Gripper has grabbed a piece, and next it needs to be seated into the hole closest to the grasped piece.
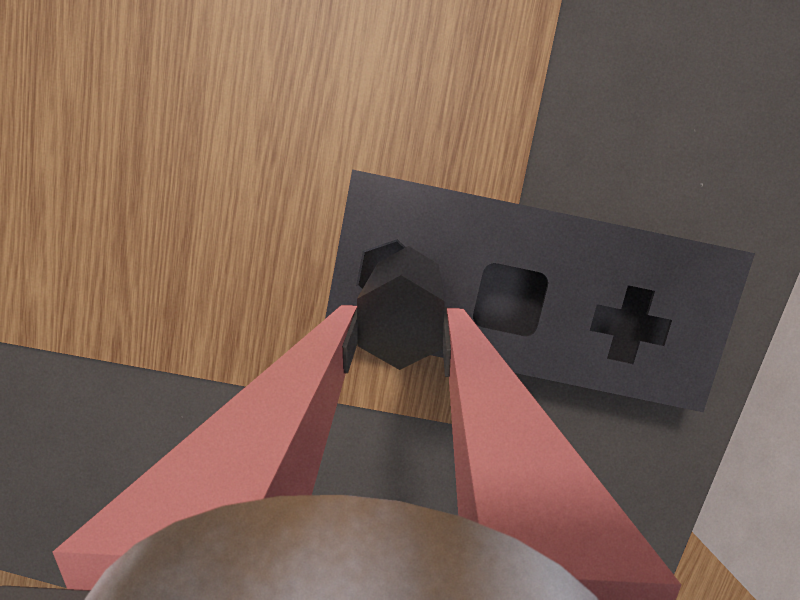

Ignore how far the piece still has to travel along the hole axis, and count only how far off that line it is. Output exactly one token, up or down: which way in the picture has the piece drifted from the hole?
down
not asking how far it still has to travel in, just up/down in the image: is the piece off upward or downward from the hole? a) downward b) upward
a
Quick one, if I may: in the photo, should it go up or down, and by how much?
Up, 2 mm
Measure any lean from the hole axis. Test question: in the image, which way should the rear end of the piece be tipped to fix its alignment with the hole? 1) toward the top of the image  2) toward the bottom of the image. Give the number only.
1
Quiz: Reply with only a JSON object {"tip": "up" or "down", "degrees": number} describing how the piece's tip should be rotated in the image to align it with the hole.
{"tip": "down", "degrees": 7}
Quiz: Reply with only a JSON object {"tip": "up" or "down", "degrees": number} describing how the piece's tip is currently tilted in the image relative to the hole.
{"tip": "up", "degrees": 7}
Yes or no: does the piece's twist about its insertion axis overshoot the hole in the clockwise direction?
No
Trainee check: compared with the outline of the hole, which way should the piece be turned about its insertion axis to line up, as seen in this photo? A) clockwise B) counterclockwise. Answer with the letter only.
A
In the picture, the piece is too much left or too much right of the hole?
Too much right
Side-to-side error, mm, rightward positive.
9 mm
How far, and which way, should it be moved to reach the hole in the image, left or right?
9 mm left
